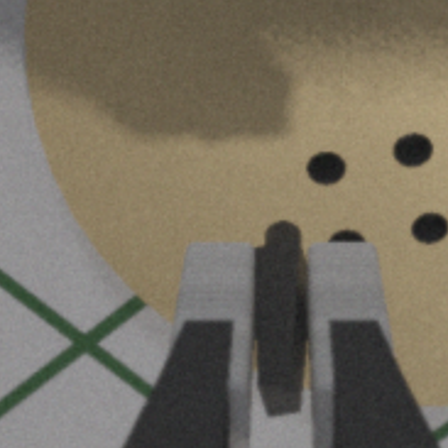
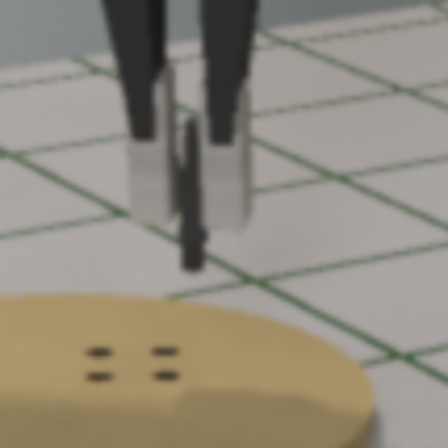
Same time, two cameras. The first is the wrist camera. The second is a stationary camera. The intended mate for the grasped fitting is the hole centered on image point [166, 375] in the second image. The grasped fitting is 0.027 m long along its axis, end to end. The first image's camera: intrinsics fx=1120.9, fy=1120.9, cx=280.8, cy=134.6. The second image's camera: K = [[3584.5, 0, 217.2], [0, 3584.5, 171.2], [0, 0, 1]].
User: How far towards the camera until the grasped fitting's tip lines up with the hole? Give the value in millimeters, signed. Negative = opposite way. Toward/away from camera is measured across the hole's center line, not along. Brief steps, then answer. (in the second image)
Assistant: The second image: tip at (192, 269), hole at (166, 375)
The first image: tip at (283, 235), hole at (326, 168)
Let g be the gap along the axis, d the offset away from the second image's camera, and s the offset to the right in the second image
s ≈ 4.8 mm
In the second image it looks 18.5 mm out along the axis: 0.94 g + 0.34 d = 18.5
In the first image it looks 7.4 mm out along the axis: 0.53 g + 0.84 d + 0.12 s = 7.4
Solving: g = 21.7 mm, d = -5.6 mm
So: -5.6
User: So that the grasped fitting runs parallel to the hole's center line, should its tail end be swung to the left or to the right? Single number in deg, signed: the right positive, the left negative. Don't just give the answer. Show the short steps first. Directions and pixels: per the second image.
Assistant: Tip at (192, 269)
20 mm back along its center line: (193, 160)
If it were straight, that would be at (192, 160)
The difference has a component of 1.7 px to the right
At about 5.76 px/mm, that's 1.7 / 5.76 = 0.3 mm
Its tail end leans asin(0.3 / 20) = 1° that way, so its tip points to the left
So: -1
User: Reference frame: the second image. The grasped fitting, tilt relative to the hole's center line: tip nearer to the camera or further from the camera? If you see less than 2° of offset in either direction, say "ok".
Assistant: ok
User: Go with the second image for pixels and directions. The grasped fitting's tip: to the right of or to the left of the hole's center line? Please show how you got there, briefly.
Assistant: Tip at (192, 269), hole at (166, 375)
Gap along the axis ≈ 21.6 mm
Pushed straight in, it lands at (193, 385)
Its miss has a component of 27.0 px to the right
Scale that way ≈ 5.63 px/mm
Offset = 27.0 / 5.63 = 4.8 mm
So: Right
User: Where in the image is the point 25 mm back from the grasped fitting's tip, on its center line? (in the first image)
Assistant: (279, 383)
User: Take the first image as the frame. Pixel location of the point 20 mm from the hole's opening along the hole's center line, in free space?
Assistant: (332, 256)
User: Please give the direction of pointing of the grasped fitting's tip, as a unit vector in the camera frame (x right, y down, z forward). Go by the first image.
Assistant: [0.02, -0.50, 0.87]
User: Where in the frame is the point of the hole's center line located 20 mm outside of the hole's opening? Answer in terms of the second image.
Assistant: (165, 269)
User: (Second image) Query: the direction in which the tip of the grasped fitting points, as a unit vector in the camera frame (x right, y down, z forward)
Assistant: [-0.01, 0.96, 0.29]
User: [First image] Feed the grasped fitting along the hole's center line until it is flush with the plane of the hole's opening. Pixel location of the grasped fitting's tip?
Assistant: (283, 141)
